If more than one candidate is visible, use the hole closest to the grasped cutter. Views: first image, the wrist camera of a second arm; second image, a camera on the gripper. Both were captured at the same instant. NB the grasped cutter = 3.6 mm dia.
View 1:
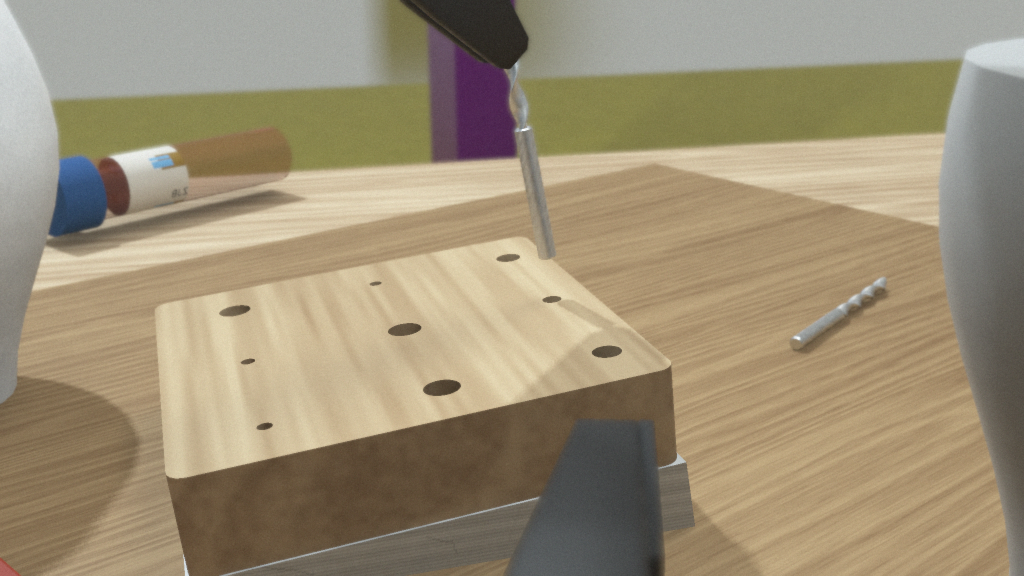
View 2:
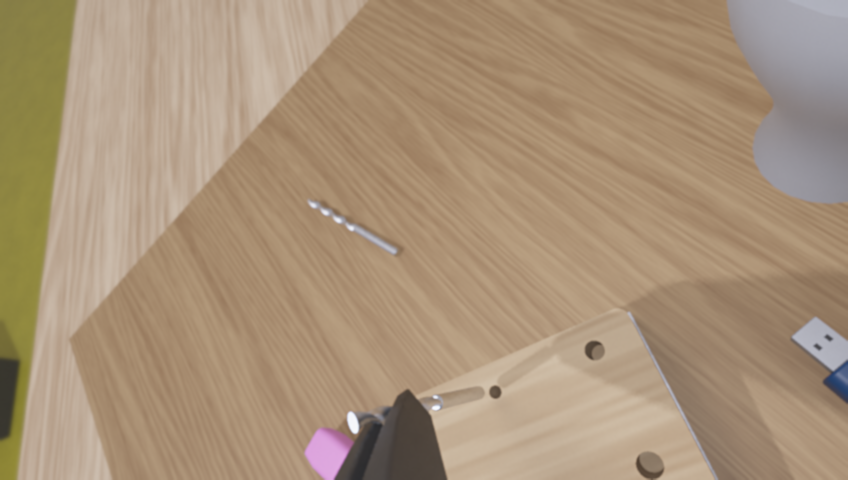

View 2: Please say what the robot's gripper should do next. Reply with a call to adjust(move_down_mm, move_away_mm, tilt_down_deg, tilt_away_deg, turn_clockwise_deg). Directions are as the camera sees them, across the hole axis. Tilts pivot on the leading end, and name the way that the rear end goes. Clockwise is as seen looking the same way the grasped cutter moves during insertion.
adjust(-0.2, -2.0, -6, -4, 0)
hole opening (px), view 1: (551, 299)
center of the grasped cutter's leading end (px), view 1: (547, 257)
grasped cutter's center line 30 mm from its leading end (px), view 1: (519, 108)
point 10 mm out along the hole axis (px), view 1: (547, 251)
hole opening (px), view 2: (495, 392)
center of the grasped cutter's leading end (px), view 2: (479, 392)
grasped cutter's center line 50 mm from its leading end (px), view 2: (378, 416)
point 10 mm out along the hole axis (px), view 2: (484, 391)
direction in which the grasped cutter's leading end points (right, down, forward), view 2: [0.47, 0.16, 0.87]
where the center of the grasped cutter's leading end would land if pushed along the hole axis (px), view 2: (488, 392)
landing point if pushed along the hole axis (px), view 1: (551, 295)
